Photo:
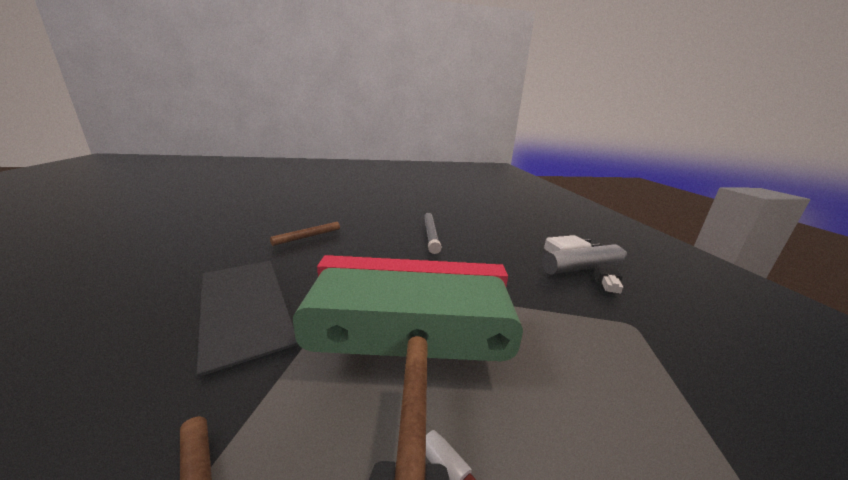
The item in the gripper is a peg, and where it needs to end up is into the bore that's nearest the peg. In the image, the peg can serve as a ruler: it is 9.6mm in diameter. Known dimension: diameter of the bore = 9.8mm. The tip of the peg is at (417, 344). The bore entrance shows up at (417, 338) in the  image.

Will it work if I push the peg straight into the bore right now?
Yes. It's lined up and straight, so slide it straight in.
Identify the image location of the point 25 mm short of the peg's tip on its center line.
(415, 387)
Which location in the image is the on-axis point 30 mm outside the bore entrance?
(415, 389)
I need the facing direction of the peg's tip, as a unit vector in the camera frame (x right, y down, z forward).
[0.02, -0.40, 0.92]
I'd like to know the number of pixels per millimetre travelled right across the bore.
2.0
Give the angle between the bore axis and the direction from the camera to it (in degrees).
41
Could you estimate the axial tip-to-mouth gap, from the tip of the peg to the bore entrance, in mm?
4.2
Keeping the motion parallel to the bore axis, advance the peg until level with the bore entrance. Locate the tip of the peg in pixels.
(417, 338)
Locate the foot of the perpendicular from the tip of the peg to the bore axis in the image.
(417, 344)
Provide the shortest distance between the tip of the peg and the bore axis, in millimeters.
0.1
